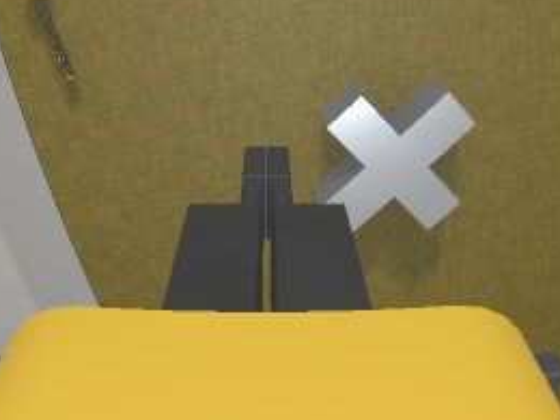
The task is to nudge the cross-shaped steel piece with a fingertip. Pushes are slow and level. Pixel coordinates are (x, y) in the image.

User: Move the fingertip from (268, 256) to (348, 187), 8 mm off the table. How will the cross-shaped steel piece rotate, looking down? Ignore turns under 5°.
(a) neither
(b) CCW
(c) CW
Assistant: a
